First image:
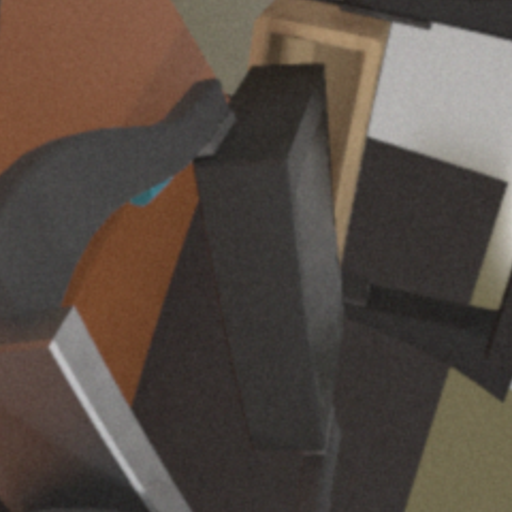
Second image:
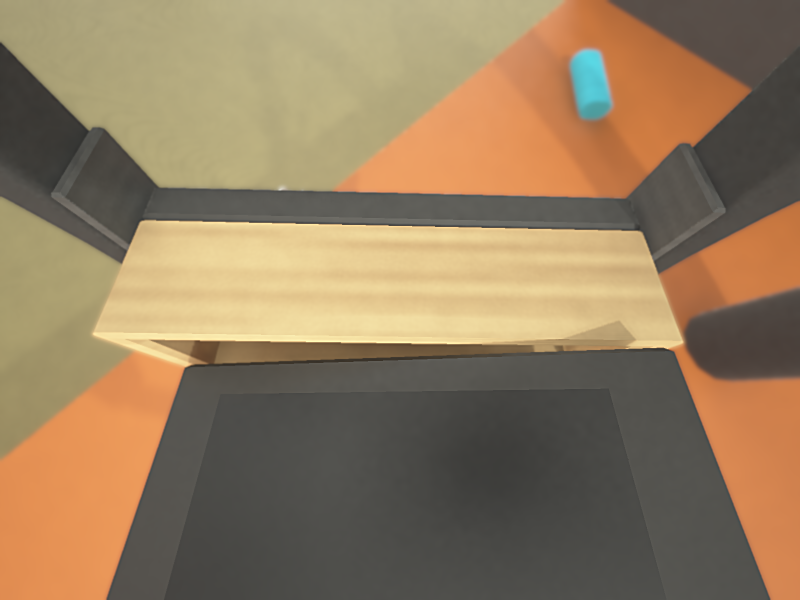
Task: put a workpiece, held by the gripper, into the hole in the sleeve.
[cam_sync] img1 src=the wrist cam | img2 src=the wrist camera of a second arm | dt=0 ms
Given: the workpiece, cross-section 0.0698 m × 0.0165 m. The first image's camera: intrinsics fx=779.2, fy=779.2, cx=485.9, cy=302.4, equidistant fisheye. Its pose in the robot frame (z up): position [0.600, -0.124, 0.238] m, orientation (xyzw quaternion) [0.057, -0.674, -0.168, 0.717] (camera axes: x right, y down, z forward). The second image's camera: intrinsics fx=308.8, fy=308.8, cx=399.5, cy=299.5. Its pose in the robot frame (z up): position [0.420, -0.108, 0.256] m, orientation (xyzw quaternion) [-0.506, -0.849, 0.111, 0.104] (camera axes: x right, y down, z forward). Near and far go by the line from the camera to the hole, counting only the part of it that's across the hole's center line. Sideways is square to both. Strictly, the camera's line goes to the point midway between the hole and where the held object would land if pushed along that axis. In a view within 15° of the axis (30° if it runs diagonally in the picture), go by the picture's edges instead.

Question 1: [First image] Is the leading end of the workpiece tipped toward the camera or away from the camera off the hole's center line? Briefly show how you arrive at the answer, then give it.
If it were straight, the workpiece would be seen about 32° from end-on
It's seen about 31° from end-on
Its tail end leans 32 - 31 = 1° toward the camera, so its leading end points away from the camera
So: Away
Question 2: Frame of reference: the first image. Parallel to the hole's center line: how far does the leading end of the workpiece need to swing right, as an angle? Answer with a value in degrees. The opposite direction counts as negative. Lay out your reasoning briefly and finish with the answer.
Leading end at (300, 200)
30 mm back along its center line: (279, 270)
If it were straight, that would be at (272, 271)
The difference has a component of 6.1 px right
At about 4.73 px/mm, that's 6.1 / 4.73 = 1.3 mm
Its tail end leans asin(1.3 / 30) = 2° that way, so its leading end points left
So: +2
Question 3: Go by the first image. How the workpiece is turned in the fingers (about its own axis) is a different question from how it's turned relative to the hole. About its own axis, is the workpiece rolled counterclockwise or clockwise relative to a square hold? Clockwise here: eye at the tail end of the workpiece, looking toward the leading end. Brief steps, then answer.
Across its leading end, its midline runs from (270, 200) to (331, 199)
Square in the fingers, that would run from (271, 205) to (330, 194)
So it's rolled about 10° clockwise
So: Clockwise
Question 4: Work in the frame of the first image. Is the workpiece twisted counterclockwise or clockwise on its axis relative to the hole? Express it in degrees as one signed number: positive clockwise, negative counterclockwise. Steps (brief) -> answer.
Across its leading end, its midline runs from (270, 200) to (331, 199)
Matched to the hole, that would run from (270, 194) to (331, 205)
So it's rolled about 13° counterclockwise
So: -13
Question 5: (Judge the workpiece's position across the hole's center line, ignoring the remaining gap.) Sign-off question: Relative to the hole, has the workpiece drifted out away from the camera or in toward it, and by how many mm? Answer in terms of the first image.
Out away from the camera, 1.1 mm
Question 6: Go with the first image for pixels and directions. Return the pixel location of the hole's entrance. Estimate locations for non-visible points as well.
(291, 186)
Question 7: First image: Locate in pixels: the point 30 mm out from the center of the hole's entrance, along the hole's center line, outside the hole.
(262, 255)
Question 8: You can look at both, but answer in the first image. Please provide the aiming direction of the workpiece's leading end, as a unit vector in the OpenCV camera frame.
[-0.05, -0.60, 0.80]
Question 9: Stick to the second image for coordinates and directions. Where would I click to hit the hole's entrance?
(393, 360)
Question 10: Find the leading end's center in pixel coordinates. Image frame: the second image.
(403, 370)
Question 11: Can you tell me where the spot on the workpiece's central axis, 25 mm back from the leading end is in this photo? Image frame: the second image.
(400, 561)
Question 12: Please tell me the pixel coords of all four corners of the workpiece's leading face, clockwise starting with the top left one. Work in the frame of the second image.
(192, 364), (663, 347), (613, 375), (249, 383)
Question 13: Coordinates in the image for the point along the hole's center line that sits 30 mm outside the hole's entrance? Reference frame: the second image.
(389, 576)
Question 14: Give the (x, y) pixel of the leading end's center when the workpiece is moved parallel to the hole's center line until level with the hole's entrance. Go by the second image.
(403, 357)
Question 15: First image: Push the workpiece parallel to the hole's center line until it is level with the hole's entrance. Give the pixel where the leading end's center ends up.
(302, 195)
